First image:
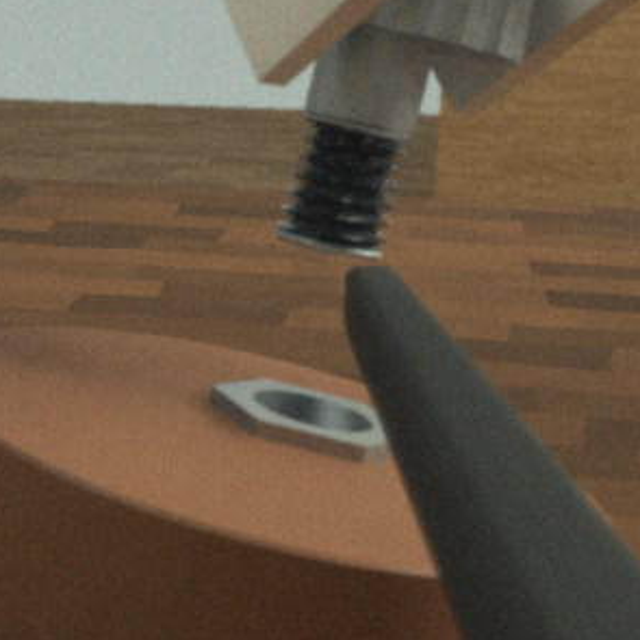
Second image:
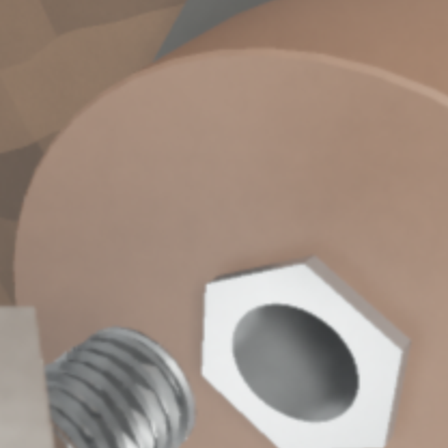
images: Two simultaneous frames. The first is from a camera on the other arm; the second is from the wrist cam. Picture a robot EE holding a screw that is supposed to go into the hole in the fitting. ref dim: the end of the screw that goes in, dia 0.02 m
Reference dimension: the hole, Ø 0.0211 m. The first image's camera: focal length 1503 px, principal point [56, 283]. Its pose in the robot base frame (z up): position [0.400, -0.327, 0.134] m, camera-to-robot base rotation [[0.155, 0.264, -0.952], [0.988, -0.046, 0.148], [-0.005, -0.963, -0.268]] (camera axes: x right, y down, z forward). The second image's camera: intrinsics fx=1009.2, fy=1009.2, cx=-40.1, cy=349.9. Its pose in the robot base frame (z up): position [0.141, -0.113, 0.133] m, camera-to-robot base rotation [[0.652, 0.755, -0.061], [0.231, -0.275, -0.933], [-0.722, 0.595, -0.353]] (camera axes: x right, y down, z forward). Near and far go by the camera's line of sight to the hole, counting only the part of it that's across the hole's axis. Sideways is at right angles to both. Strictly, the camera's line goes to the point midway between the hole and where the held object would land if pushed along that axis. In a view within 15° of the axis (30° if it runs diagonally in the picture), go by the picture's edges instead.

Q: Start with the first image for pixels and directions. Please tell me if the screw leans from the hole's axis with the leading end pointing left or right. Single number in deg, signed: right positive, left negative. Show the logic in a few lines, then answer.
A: Leading end at [327, 248]
30 mm back along its center line: [368, 81]
If it were straight, that would be at [369, 81]
The difference has a component of 1.1 px left
At about 5.84 px/mm, that's 1.1 / 5.84 = 0.2 mm
Its tail end leans asin(0.2 / 30) = 0° that way
Answer: 0
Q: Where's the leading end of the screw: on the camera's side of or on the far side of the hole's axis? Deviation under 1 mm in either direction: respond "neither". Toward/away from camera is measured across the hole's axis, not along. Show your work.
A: The first image: leading end at [327, 248], hole at [313, 410]
The second image: leading end at [139, 386], hole at [292, 364]
Let g be the gap along the axis, d the offset away from the first image's camera, and s the offset to the right in the first image
s ≈ -4.5 mm
In the first image it looks 28.5 mm out along the axis: 0.97 g + 0.23 d = 28.5
In the second image it looks -12.4 mm across the axis (down is positive): -0.84 d + 0.54 s = -12.4
Solving: g = 26.6 mm, d = 11.9 mm
Answer: far side
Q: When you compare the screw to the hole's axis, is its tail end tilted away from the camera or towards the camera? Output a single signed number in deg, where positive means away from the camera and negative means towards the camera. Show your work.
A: If it were straight, the screw would be seen about 83° from end-on
It's seen about 85° from end-on
Its tail end leans 85 - 83 = 2° away from the camera, so its leading end points towards the camera
Answer: 2
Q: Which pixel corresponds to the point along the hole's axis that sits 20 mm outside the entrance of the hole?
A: [341, 299]
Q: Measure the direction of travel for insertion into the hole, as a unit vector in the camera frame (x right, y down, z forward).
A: [-0.21, 0.96, 0.19]
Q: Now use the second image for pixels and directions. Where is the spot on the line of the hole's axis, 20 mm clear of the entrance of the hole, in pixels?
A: [222, 434]
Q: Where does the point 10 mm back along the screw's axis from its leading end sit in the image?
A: [95, 422]
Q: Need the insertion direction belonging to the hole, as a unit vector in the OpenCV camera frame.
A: [0.68, -0.49, 0.55]
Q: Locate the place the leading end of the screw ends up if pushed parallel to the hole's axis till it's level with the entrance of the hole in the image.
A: [240, 299]
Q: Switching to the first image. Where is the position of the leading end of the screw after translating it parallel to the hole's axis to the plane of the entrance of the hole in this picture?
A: [291, 389]
